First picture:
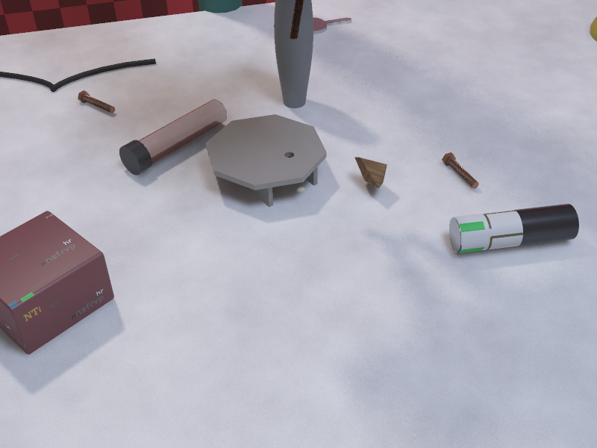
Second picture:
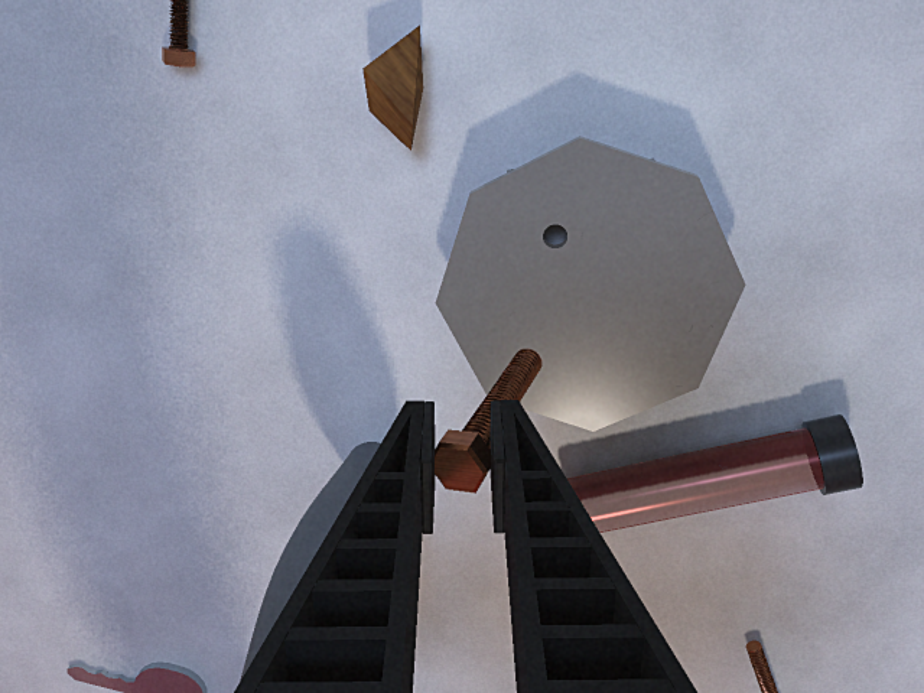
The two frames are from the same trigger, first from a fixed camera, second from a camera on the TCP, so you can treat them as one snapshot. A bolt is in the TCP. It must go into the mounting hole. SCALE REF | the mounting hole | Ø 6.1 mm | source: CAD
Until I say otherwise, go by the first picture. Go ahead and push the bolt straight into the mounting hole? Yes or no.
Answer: No. Swing the bolt's back end 10 degrees to the left and 13 degrees toward the viewer, pivoting on its tip. Move the bolt 3 mm to the left and 3 mm toward the viewer. Then slide it straight in.
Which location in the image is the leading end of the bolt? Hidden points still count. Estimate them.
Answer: (293, 38)
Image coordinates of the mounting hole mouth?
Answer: (289, 154)
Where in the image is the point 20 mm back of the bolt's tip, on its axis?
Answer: (299, 2)
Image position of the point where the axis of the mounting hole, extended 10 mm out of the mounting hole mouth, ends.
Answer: (289, 141)
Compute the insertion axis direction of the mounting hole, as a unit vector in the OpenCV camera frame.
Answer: [0.00, 0.75, 0.66]
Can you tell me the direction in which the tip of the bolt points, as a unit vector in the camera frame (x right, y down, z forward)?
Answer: [-0.18, 0.87, 0.45]
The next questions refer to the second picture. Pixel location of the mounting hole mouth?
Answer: (555, 236)
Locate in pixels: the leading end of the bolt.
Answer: (528, 360)
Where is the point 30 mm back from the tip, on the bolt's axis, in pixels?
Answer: (463, 458)
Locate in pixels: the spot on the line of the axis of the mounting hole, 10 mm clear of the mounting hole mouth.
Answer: (555, 247)
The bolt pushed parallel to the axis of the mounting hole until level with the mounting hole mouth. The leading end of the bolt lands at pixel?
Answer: (536, 241)
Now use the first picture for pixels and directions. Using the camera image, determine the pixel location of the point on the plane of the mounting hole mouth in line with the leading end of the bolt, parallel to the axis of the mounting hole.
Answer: (294, 151)
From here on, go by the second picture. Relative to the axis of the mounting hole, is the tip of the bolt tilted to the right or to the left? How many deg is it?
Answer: Right, 16 degrees
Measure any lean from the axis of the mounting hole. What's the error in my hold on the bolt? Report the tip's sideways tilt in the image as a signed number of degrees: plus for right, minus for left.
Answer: 16°
